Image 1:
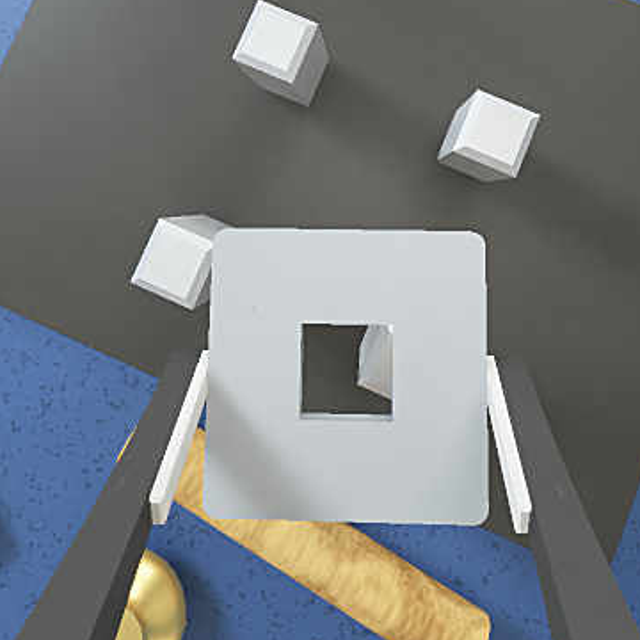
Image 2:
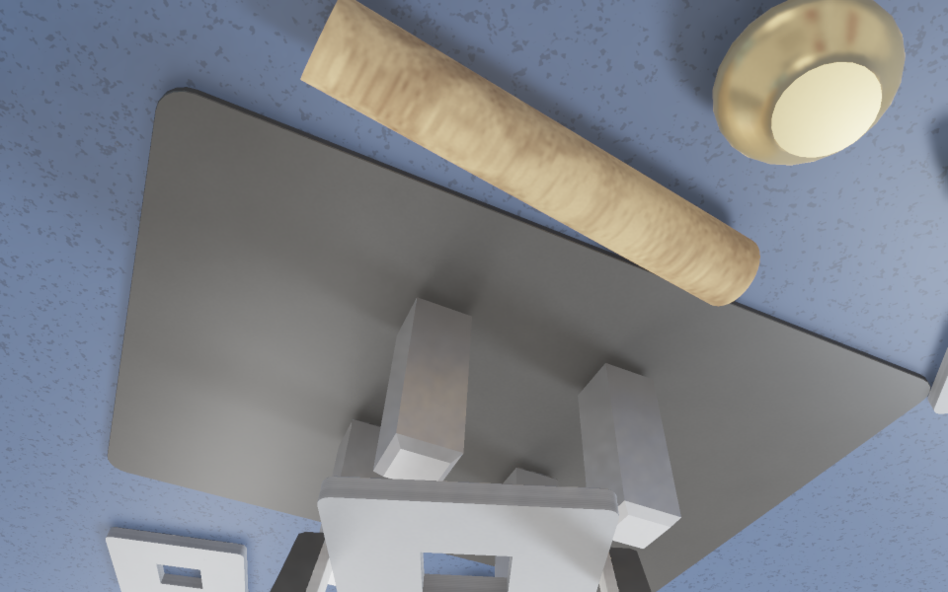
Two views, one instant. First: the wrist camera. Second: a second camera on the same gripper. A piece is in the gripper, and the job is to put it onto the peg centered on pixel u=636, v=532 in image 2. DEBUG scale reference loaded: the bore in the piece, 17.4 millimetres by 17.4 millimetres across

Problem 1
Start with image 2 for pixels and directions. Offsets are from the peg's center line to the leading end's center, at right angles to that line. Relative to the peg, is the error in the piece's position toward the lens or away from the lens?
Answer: Toward the lens
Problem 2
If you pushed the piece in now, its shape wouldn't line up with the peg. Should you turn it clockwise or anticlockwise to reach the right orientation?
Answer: Turn it clockwise.
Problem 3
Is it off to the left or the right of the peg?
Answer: left
